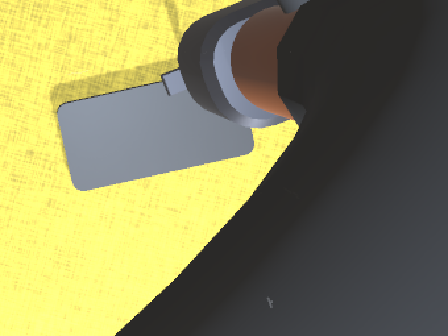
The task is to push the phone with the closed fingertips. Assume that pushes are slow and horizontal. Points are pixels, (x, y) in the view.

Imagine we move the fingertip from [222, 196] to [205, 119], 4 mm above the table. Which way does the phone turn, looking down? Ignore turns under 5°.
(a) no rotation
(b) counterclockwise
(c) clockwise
b
